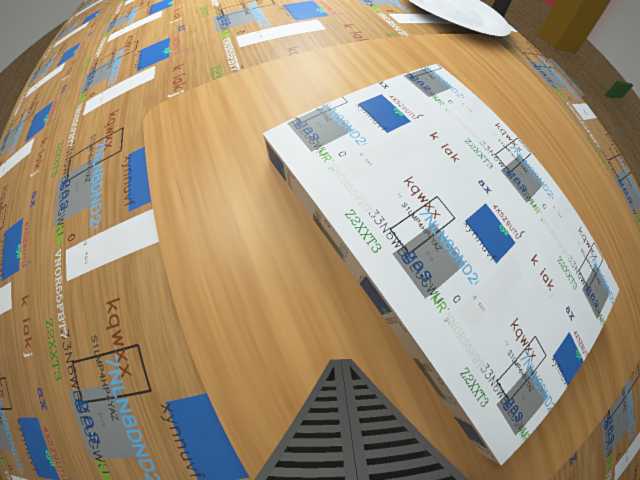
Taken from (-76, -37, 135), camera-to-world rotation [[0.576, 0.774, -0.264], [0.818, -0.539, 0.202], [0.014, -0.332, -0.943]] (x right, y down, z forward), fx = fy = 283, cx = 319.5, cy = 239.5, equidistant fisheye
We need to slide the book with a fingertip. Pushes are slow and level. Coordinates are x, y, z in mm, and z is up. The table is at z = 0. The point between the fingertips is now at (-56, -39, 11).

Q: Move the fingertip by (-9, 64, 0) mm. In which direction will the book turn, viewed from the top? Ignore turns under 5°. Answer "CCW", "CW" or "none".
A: none
